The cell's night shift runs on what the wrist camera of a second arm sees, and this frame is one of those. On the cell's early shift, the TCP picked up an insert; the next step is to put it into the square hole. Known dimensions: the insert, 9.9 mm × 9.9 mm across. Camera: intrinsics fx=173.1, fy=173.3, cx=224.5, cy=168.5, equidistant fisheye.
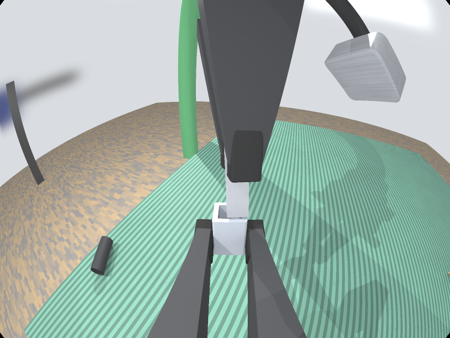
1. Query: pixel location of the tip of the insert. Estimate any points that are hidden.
(237, 212)
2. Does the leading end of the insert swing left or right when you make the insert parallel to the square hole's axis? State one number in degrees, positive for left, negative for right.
2
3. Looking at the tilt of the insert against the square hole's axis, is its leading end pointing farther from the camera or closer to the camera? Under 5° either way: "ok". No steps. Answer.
Closer
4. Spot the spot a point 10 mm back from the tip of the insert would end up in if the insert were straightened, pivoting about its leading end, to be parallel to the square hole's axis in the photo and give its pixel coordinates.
(238, 194)
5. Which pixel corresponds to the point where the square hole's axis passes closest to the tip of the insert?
(229, 210)
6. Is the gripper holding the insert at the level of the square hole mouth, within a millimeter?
Yes
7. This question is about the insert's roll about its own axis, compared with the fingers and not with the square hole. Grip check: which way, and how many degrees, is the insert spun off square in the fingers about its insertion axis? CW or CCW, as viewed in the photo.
CW 10°
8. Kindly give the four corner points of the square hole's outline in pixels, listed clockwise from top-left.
(219, 205), (240, 205), (241, 218), (217, 218)
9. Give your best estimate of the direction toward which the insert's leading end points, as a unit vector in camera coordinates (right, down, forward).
[0.04, 0.97, 0.25]
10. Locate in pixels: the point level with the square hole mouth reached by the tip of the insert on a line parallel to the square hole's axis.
(237, 213)
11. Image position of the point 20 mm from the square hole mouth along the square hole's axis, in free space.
(230, 174)
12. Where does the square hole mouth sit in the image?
(229, 211)
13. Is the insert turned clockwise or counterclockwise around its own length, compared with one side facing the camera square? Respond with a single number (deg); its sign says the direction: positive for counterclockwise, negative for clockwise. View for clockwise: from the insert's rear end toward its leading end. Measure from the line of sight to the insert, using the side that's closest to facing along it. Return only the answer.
2
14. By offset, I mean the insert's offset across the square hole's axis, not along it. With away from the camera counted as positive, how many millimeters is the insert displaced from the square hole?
-1.6 mm
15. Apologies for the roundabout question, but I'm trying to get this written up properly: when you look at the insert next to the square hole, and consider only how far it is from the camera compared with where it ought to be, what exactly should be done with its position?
Move it farther from the camera
